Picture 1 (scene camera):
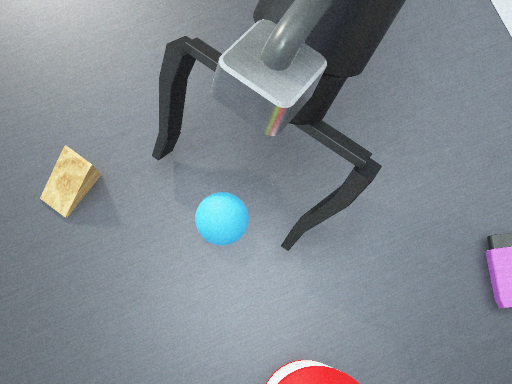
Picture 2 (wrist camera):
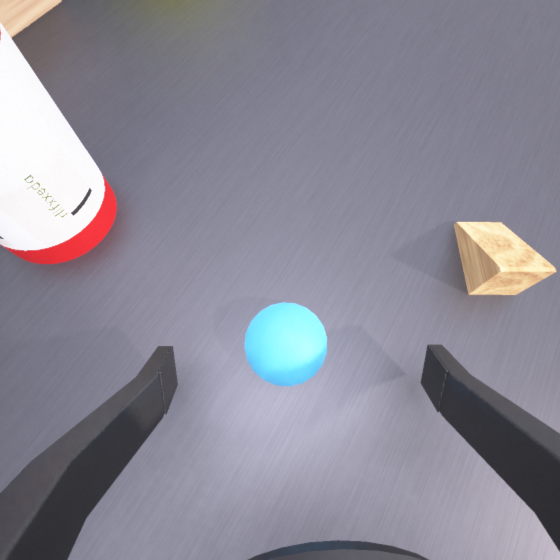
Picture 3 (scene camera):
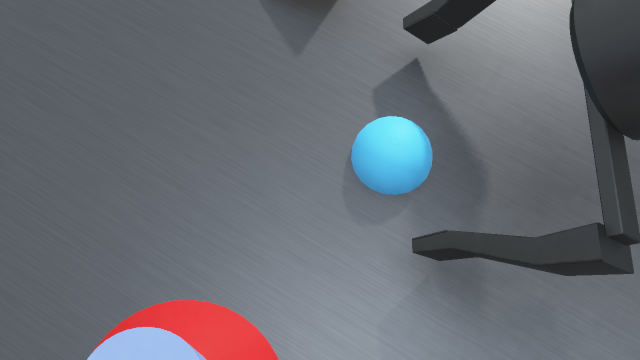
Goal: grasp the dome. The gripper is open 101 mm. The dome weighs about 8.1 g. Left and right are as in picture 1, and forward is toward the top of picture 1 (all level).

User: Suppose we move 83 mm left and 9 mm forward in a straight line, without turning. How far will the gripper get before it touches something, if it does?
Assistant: About 33 mm
